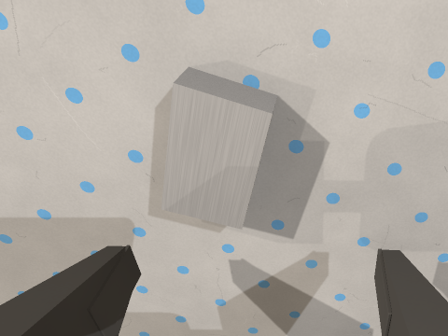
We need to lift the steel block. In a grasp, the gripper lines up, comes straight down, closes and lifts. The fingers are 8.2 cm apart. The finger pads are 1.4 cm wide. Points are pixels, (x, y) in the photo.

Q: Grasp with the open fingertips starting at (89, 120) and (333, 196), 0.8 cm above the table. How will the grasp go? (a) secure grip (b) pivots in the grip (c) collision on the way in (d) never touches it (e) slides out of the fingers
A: a
